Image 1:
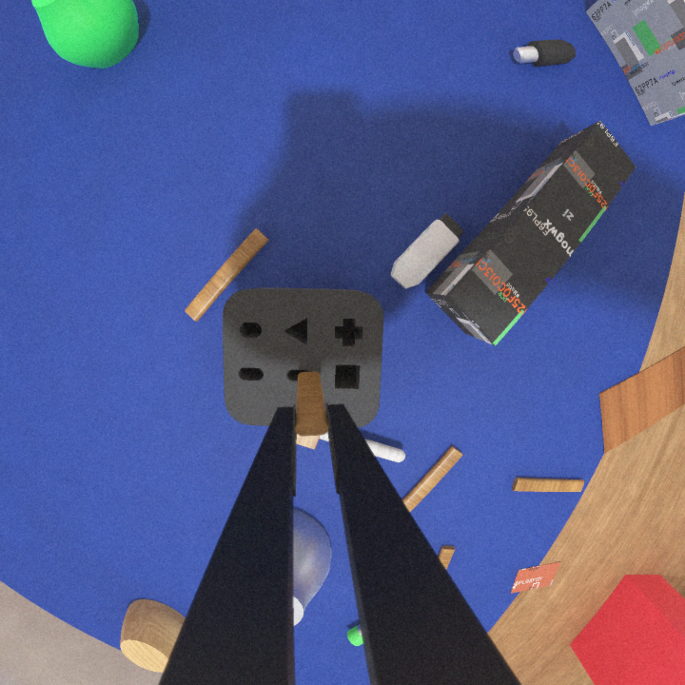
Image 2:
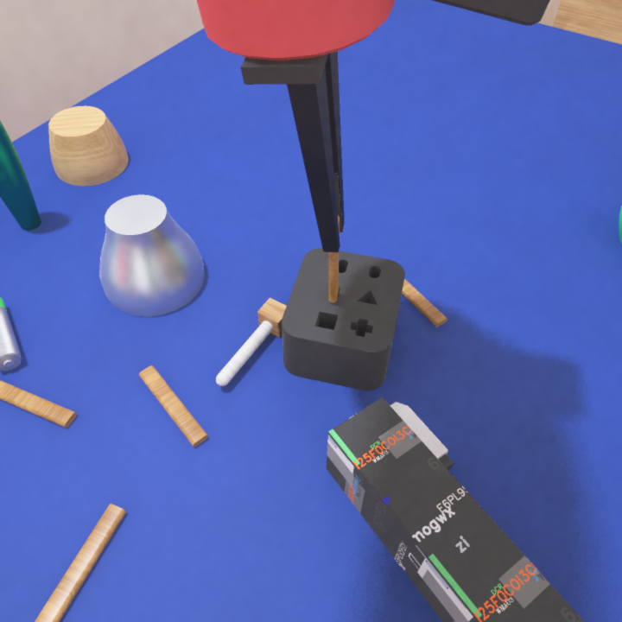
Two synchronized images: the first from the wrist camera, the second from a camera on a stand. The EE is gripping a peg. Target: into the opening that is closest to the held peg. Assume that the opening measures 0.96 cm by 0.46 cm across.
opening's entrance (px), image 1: (298, 375)
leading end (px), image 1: (309, 376)
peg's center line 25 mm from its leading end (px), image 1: (309, 395)
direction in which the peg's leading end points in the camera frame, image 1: [-0.10, -0.17, 0.98]
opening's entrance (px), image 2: (334, 292)
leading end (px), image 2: (333, 296)
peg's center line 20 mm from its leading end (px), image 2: (333, 272)
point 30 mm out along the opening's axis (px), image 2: (337, 253)
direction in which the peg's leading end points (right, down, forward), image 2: [0.03, 0.59, 0.81]
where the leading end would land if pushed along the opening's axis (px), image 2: (333, 298)
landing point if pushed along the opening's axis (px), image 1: (309, 375)
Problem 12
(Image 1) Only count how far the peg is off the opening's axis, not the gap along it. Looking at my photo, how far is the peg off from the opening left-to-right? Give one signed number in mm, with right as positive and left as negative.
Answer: +4.5 mm
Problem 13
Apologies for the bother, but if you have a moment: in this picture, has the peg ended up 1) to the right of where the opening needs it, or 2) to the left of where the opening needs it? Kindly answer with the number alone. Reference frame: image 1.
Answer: 1
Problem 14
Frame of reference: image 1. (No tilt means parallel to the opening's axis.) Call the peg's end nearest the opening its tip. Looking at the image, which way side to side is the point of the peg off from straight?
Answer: Left
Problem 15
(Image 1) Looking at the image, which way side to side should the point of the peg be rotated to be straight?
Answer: Right
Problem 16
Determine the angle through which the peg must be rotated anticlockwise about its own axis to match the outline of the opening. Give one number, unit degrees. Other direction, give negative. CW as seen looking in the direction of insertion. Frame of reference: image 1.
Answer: -4
